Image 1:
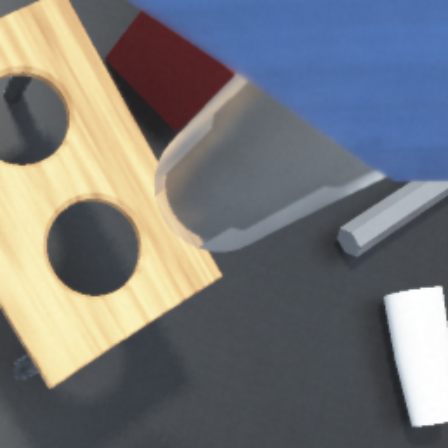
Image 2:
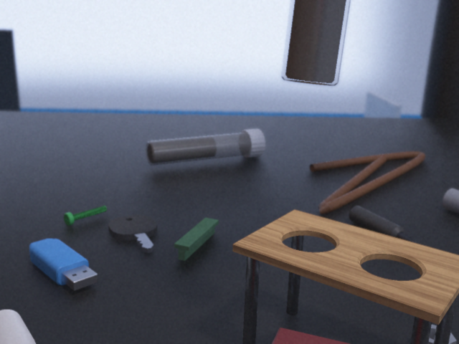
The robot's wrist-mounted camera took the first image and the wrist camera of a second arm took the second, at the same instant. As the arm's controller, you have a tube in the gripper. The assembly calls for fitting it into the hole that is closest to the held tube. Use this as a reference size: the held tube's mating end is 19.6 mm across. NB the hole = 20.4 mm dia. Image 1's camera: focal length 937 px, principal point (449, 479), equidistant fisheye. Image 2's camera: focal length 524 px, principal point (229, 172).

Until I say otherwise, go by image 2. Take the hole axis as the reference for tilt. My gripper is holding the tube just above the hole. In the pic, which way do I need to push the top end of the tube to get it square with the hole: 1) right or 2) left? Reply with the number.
2
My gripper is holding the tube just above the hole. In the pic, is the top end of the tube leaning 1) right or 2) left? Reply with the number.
1
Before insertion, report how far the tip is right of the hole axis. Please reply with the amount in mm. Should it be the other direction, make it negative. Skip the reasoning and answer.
-4.4
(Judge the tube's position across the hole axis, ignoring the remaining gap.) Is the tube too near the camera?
No
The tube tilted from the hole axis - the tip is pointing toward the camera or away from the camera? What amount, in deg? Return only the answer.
Toward, 5.0°
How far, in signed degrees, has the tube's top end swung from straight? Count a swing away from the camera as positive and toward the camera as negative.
+5.0°
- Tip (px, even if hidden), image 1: (216, 188)
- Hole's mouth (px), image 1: (96, 245)
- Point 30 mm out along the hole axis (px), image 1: (140, 210)
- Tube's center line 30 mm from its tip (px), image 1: (289, 134)
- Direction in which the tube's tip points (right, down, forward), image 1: [-0.51, -0.06, 0.86]
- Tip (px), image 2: (309, 82)
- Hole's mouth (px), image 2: (309, 239)
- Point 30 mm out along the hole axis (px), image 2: (315, 161)
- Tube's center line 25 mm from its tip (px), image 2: (319, 6)
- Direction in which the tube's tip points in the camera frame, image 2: [-0.10, 0.97, 0.23]
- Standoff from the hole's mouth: 57.2 mm
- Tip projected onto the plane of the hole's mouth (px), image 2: (297, 236)
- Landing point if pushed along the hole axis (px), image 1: (110, 261)
